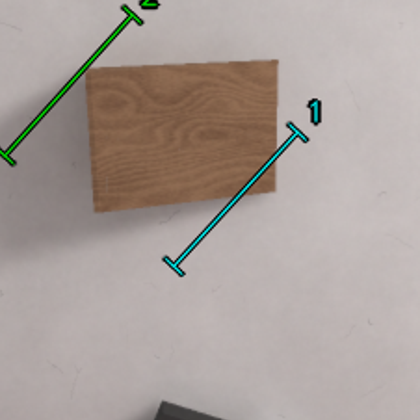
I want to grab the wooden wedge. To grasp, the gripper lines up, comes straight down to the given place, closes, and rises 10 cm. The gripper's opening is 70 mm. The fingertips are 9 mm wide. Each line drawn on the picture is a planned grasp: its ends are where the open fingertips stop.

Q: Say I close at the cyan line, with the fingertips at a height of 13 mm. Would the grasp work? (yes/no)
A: no
